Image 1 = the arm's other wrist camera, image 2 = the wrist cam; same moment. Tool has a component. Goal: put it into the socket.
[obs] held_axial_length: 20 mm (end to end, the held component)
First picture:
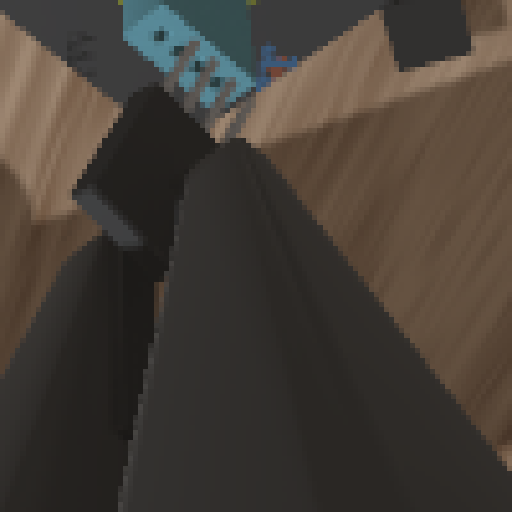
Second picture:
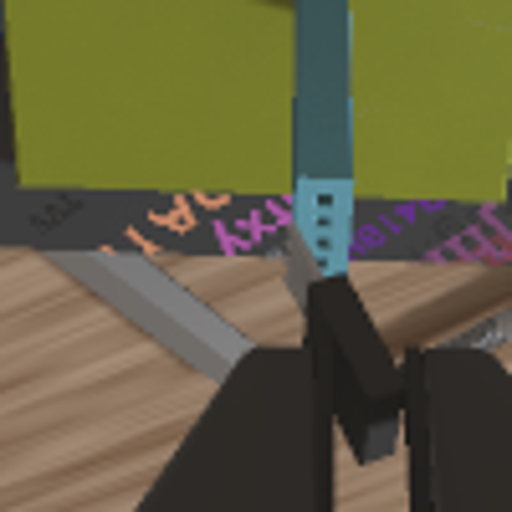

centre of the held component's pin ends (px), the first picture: (223, 71)
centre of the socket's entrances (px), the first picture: (189, 59)
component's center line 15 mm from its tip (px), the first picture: (151, 192)
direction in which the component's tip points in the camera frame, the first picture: [0.45, -0.70, 0.55]
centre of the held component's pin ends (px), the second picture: (288, 250)
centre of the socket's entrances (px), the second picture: (322, 233)
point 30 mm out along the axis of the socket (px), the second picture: (324, 477)
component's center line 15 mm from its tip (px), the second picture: (358, 380)
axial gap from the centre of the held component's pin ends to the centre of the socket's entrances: 3.5 mm
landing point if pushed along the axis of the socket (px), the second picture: (288, 225)
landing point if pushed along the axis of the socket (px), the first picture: (221, 46)
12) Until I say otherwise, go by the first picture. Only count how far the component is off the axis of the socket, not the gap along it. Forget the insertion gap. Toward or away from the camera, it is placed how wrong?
Too much toward the camera
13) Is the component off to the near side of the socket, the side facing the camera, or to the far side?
near
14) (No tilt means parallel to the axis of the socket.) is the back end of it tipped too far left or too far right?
left
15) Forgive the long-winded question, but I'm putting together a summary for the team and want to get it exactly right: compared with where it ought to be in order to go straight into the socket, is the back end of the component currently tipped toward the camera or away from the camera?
Away
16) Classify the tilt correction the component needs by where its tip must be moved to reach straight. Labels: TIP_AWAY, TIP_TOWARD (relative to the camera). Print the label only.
TIP_AWAY
